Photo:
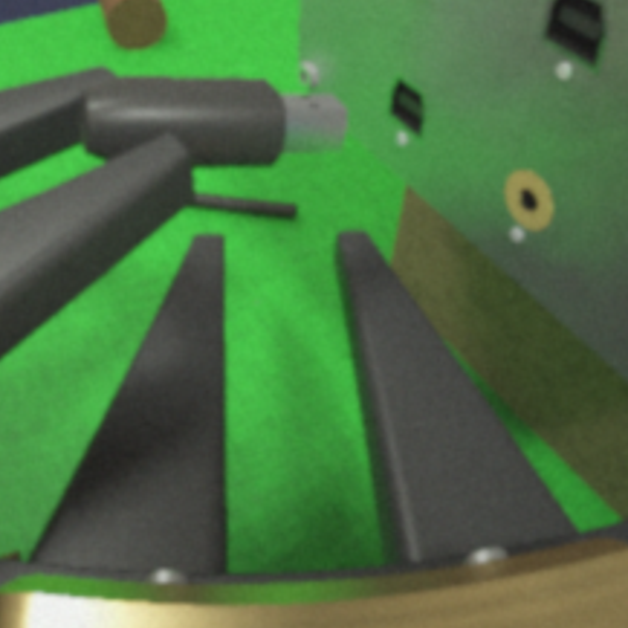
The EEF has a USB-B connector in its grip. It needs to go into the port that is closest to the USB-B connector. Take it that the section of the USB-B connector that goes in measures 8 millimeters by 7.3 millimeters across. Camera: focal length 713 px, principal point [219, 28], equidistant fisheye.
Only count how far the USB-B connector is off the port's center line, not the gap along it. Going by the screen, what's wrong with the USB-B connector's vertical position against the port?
It's high
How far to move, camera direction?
3 mm toward the camera.
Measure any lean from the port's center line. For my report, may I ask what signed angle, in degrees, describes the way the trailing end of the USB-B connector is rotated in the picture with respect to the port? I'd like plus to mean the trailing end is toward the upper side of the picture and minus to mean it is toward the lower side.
+15°
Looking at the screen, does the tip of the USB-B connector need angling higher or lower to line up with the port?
Higher
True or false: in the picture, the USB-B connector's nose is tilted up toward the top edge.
False
